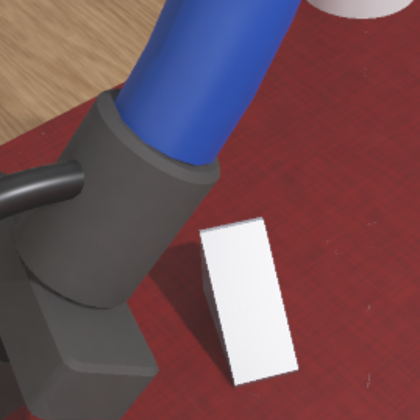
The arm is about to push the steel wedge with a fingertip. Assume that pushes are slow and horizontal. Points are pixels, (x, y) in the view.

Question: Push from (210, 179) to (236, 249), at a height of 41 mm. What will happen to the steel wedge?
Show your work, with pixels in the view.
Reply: In the view, it goes mostly down.
The center of mass is at (243, 296). Projected to the push's height, it's at (243, 266).
The push's line passes through the center of mass.
Pushing down, through the center of mass, slides it with almost no turn.
Answer: It slides along with almost no turn.
